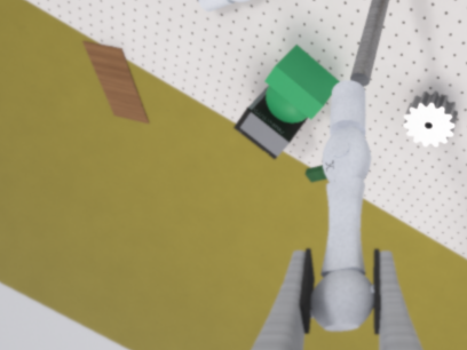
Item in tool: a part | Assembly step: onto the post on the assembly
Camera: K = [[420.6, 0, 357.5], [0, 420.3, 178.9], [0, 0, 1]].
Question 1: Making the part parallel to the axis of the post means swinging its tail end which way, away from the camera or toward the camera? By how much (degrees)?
away, 10 deg
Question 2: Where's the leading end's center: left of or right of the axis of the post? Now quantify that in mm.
left, 3 mm
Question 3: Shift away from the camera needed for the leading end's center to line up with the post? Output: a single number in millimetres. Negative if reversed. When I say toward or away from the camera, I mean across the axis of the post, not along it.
-2
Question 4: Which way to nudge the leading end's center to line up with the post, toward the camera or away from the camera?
toward
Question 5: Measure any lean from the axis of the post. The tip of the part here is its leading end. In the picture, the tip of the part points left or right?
left
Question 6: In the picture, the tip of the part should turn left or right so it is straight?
right
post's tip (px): (359, 79)
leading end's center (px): (348, 93)
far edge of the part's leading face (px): (346, 105)
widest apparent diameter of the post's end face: 20 px
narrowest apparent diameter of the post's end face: 13 px
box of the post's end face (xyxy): [350, 72, 369, 86]
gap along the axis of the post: 5 mm
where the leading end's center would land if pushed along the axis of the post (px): (351, 81)
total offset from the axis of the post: 3 mm
